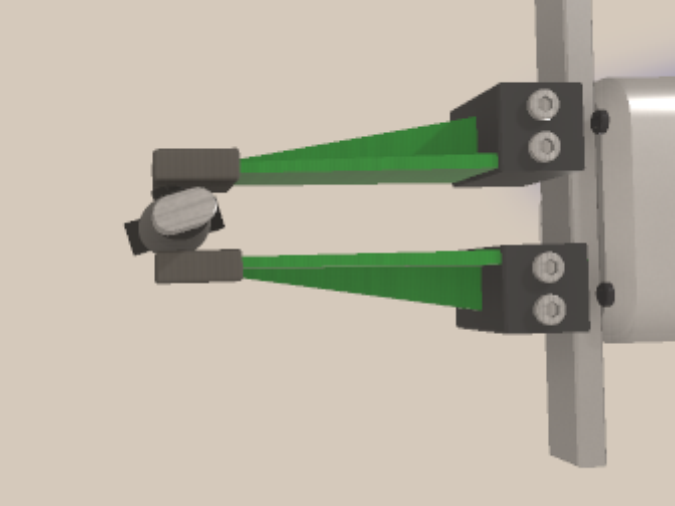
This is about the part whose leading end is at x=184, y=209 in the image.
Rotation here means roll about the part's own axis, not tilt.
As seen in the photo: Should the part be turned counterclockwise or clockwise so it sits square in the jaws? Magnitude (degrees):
16° clockwise
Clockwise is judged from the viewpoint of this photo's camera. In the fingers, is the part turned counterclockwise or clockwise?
counterclockwise
